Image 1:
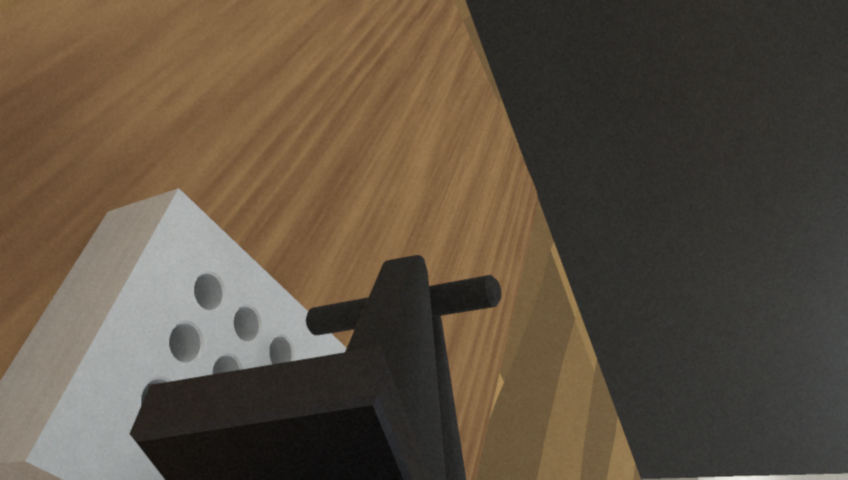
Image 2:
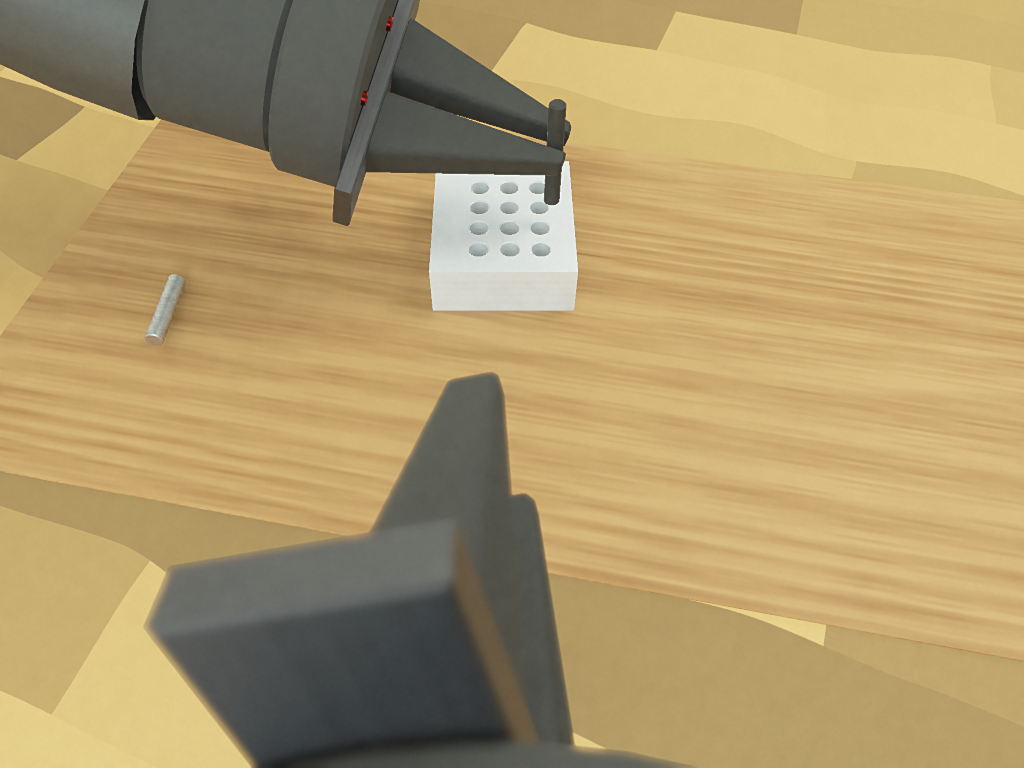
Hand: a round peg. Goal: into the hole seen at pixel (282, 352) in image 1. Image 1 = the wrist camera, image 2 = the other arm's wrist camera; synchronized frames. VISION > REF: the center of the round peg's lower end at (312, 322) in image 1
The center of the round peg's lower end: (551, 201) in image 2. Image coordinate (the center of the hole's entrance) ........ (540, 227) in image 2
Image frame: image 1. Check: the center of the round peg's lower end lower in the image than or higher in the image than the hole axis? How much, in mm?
6 mm higher

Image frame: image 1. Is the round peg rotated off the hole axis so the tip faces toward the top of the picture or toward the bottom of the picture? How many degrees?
0°

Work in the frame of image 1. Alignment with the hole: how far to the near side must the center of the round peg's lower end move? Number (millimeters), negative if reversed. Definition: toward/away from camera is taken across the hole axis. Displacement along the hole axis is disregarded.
0
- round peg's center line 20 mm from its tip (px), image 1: (387, 308)
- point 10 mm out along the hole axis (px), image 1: (316, 347)
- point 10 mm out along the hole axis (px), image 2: (541, 208)
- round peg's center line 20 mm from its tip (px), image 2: (554, 160)
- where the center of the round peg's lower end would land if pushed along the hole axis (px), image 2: (550, 221)
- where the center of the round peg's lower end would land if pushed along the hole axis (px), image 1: (277, 327)
